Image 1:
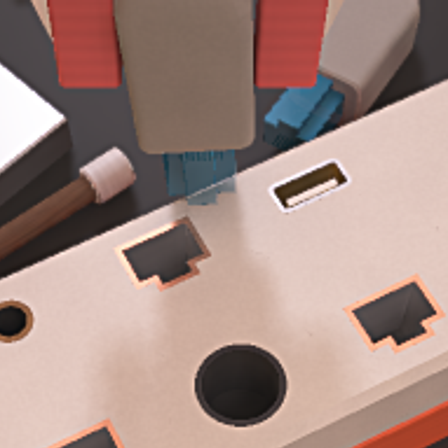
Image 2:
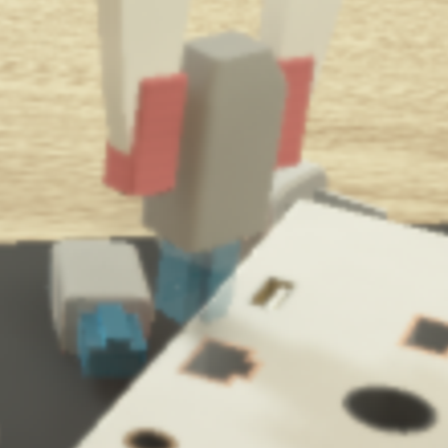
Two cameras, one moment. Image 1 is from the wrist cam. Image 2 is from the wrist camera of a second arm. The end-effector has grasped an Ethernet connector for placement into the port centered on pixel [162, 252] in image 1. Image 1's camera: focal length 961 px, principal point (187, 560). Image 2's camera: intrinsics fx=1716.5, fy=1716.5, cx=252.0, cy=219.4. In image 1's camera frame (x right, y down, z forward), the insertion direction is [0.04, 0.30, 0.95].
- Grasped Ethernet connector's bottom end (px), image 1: (202, 178)
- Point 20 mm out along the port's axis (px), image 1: (154, 172)
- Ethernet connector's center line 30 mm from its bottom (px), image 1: (188, 44)
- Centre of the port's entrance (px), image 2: (217, 361)
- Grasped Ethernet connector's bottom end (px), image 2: (193, 307)
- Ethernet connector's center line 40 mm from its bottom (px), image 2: (222, 85)
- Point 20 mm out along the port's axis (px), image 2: (233, 247)
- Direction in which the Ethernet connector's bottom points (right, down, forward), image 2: [-0.13, 0.89, 0.44]
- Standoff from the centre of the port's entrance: 1.9 mm
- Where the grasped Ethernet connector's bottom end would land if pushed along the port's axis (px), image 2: (191, 317)
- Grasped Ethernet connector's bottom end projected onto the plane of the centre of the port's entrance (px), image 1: (202, 186)

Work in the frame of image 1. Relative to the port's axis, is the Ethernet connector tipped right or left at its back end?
Left

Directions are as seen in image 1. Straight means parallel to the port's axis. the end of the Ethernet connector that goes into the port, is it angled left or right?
right

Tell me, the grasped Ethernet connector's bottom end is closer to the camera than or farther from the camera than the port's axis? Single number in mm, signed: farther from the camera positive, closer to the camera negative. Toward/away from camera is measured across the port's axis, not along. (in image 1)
13.0

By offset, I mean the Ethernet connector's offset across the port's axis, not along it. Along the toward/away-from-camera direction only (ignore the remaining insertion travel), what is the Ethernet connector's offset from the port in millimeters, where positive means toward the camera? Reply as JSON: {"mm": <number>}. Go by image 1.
{"mm": -13.0}

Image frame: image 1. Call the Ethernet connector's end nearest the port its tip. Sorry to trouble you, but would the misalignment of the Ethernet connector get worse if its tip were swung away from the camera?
Yes

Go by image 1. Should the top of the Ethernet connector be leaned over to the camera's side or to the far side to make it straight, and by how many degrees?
To the far side, 2 degrees.

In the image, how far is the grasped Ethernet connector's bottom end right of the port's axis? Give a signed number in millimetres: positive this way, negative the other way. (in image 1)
7.7

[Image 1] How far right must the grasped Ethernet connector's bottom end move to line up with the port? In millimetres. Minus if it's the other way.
-7.7

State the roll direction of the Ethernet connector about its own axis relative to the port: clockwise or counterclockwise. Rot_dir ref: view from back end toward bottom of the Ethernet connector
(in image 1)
Clockwise

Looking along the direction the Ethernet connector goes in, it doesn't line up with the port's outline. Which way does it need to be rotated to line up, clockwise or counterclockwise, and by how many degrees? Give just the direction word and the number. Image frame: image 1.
counterclockwise 27
